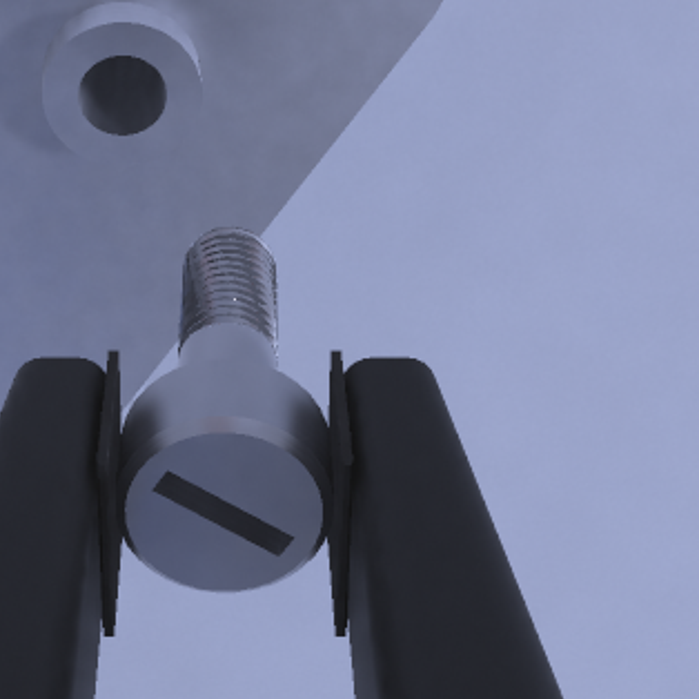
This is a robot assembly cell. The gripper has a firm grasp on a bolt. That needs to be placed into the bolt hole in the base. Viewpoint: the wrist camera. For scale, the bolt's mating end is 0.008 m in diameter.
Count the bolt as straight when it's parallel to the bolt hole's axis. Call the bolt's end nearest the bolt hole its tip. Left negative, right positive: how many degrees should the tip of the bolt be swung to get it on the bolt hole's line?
-5°
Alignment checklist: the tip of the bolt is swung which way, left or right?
right
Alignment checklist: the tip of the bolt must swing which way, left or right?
left
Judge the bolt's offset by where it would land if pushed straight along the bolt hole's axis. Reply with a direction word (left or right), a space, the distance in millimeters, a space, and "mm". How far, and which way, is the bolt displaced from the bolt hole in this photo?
right 8.0 mm
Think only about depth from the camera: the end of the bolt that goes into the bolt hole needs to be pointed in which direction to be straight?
Toward the camera
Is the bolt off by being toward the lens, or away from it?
Away from the lens, 4.9 mm.
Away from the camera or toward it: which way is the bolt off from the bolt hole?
away
